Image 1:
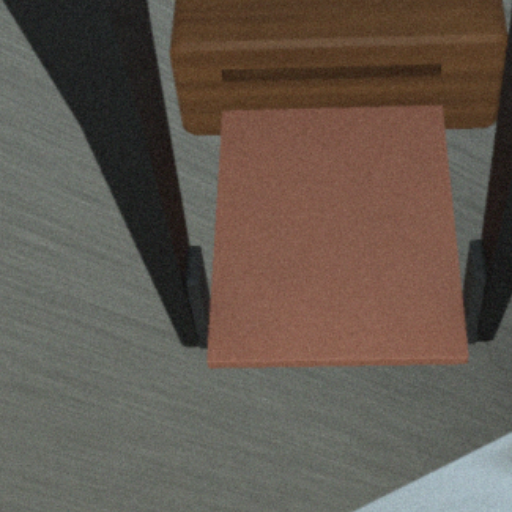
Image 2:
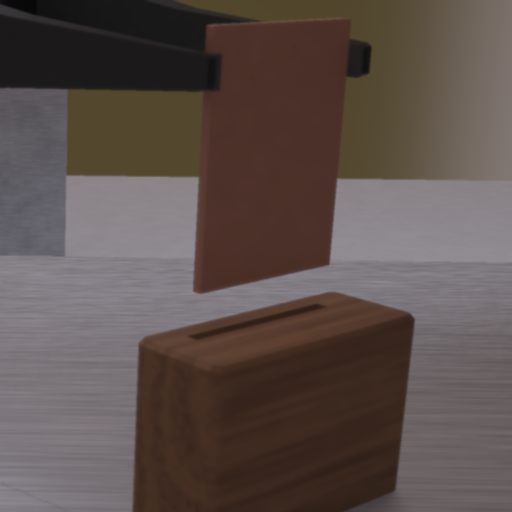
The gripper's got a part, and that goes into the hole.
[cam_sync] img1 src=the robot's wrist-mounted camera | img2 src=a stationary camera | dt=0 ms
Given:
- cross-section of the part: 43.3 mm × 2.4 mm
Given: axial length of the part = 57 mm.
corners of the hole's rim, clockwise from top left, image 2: [185, 336], [317, 303], [328, 306], [197, 340]
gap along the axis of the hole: 10.4 mm
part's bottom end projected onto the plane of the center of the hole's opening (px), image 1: [331, 74]
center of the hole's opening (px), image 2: [259, 320]
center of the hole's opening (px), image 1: [331, 73]
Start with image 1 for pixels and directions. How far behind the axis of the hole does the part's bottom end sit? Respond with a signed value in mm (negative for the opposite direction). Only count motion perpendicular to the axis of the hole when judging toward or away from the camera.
0.3
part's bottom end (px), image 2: [263, 278]
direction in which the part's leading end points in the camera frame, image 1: [0.01, -0.81, 0.59]
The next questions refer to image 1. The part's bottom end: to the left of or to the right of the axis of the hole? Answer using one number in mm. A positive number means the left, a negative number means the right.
0.0
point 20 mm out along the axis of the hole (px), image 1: [332, 146]
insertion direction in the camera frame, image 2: [-0.01, 0.94, 0.33]
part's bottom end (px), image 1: [332, 111]
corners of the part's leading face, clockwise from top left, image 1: [222, 110], [442, 104], [441, 112], [223, 118]
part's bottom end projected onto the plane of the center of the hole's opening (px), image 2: [260, 321]
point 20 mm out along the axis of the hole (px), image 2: [265, 237]
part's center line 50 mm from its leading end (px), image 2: [279, 56]
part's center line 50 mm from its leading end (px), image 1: [336, 326]
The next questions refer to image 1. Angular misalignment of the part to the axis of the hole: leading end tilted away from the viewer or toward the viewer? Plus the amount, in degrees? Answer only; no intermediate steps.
0°
